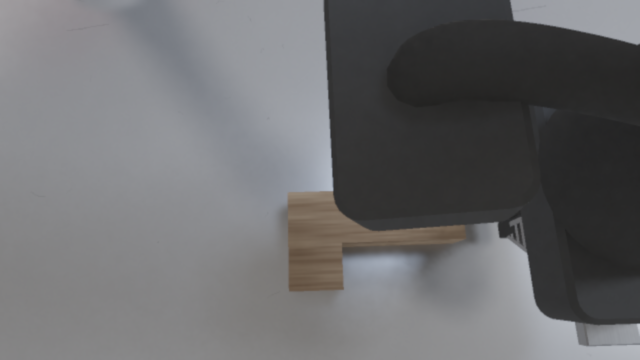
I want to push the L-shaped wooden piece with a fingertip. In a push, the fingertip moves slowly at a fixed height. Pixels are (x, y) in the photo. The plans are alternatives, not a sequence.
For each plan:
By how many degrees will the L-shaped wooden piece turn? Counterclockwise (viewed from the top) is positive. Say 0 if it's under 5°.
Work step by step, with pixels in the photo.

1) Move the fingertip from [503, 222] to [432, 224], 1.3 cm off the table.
Center of mass: [361, 228]
Looking along the push, its line passes 0.1 cm right of the center of mass.
That leaves almost no lever to turn it.
Answer: 0

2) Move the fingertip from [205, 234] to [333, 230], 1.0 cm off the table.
Center of mass: [361, 228]
The line of the push goes through the center of mass.
That leaves almost no lever to turn it.
Answer: 0

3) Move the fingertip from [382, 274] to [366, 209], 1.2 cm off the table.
Center of mass: [361, 228]
Looking along the push, its line passes 0.5 cm right of the center of mass.
Pushing on the right turns it counterclockwise.
Answer: 29

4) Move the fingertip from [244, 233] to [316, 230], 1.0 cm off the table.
Center of mass: [361, 228]
The line of the push goes through the center of mass.
That leaves almost no lever to turn it.
Answer: 0

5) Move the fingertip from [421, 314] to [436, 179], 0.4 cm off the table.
Center of mass: [361, 228]
Looking along the push, its line passes 4.0 cm right of the center of mass.
Pushing on the right turns it counterclockwise.
Answer: 41
